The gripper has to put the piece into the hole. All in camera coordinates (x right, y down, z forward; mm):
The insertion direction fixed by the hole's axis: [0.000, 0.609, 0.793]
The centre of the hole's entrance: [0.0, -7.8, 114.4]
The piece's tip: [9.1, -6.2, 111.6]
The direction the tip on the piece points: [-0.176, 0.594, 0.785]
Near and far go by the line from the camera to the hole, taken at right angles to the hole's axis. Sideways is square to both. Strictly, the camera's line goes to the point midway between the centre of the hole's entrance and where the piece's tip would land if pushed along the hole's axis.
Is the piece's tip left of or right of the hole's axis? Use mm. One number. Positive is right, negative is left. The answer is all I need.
9.3
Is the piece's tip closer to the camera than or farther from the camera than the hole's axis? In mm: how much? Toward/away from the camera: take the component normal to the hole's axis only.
Closer, 2.5 mm
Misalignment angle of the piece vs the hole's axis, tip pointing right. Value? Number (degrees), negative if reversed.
-10
